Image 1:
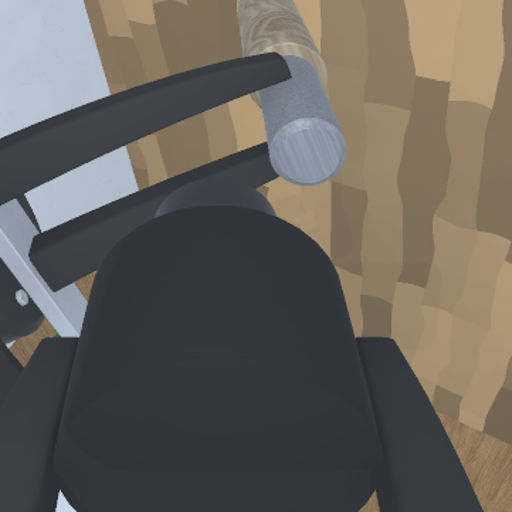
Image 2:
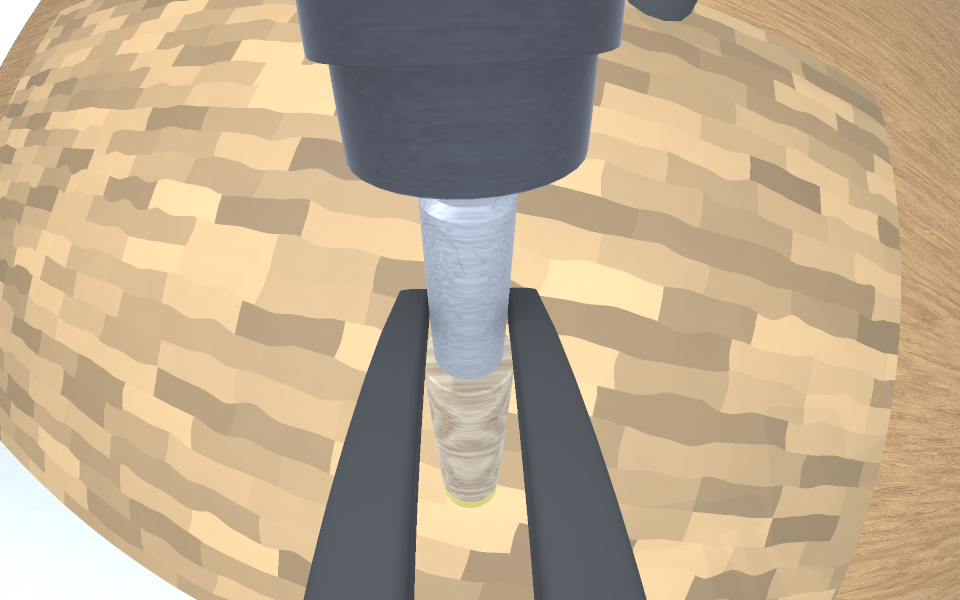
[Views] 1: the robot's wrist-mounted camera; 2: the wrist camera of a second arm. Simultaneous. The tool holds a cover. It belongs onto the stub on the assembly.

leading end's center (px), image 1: (215, 233)
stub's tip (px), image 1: (309, 156)
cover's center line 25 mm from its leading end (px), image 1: (216, 305)
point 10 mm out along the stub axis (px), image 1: (314, 176)
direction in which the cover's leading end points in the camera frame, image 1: [-0.01, -0.70, 0.72]
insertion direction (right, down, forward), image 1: [0.00, -0.73, 0.69]
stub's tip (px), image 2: (467, 185)
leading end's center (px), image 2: (466, 138)
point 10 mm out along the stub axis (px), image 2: (467, 137)
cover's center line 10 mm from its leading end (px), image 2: (463, 54)
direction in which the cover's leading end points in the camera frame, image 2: [0.02, 0.70, 0.71]
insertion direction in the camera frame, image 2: [-0.02, 0.69, 0.72]
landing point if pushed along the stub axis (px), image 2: (466, 271)
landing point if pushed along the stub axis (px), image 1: (216, 185)
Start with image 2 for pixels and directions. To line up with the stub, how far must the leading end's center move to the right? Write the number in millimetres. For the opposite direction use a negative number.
0.2
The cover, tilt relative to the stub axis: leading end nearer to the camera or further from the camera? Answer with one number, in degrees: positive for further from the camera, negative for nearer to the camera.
-1
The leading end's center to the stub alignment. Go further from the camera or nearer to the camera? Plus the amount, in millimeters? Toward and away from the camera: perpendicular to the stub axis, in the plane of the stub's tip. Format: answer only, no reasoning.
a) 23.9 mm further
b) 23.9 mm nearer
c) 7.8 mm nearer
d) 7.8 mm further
a
